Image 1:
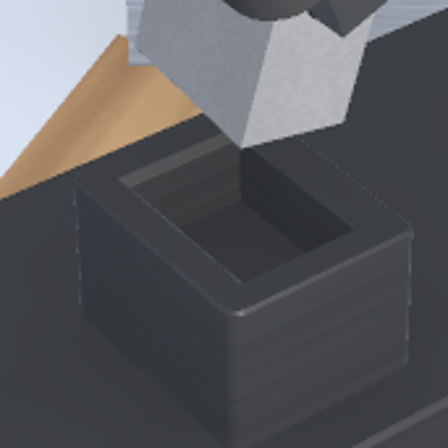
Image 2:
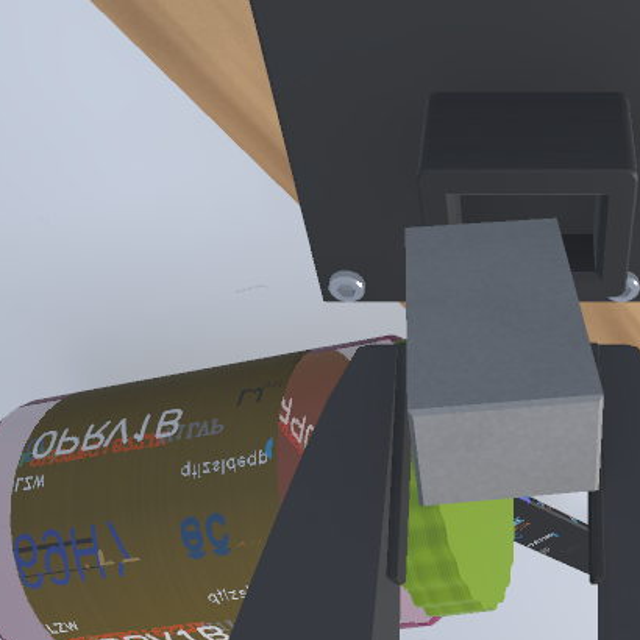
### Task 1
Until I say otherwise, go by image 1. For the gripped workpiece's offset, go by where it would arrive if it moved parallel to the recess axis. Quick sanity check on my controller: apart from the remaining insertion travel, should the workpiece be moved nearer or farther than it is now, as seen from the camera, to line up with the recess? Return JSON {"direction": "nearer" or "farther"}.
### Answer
{"direction": "nearer"}

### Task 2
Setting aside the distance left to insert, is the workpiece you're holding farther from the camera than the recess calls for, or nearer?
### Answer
Farther

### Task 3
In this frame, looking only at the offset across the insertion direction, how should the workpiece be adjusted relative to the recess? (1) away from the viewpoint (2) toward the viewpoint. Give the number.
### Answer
2

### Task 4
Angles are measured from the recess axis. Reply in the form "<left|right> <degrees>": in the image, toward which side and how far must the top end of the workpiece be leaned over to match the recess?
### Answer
left 13

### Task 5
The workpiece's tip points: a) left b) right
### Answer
a

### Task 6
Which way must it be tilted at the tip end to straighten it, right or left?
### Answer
right
